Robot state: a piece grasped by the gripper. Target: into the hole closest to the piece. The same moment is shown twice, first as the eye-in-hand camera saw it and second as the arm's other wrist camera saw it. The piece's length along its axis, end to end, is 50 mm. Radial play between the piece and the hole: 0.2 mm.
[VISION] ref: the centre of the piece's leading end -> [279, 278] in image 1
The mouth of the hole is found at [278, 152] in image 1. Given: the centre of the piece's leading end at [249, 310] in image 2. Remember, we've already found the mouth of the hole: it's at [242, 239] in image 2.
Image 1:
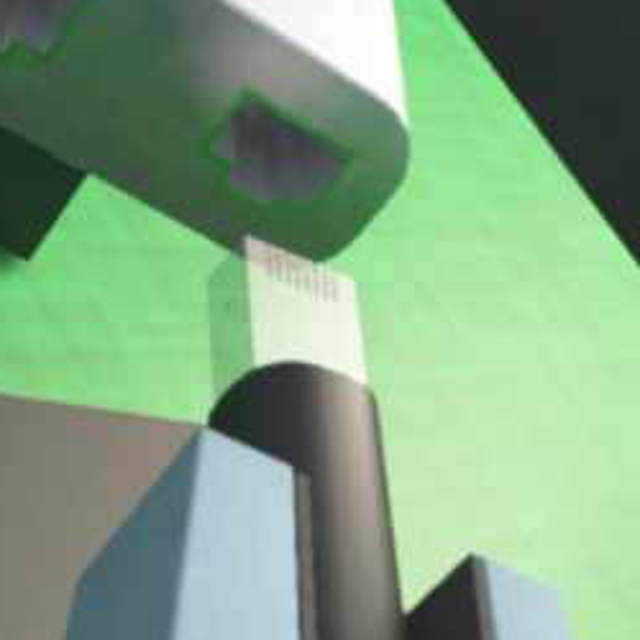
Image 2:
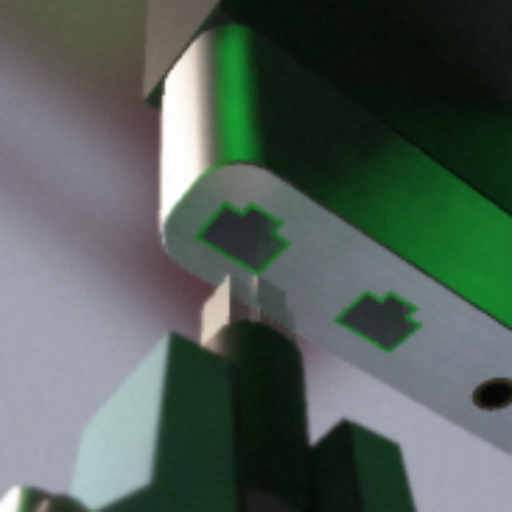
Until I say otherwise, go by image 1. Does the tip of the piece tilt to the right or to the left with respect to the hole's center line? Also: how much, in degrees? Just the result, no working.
Left, 2.5°
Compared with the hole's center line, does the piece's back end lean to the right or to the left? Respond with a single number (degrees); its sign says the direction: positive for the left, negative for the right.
-2.5
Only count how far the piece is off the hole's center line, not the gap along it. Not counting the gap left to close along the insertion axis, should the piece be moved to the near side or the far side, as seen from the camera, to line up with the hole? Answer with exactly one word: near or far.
near
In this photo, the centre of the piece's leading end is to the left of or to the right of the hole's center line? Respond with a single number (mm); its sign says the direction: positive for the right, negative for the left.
0
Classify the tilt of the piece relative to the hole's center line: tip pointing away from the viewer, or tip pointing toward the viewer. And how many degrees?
Toward, 11.3°
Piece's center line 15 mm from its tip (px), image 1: [291, 410]
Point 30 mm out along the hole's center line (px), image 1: [285, 349]
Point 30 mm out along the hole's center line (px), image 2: [250, 370]
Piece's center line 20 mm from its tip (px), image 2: [249, 384]
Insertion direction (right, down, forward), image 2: [0.00, -0.76, 0.65]
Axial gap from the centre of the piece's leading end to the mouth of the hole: 18 mm
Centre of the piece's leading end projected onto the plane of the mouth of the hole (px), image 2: [244, 233]
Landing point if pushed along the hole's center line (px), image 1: [276, 163]
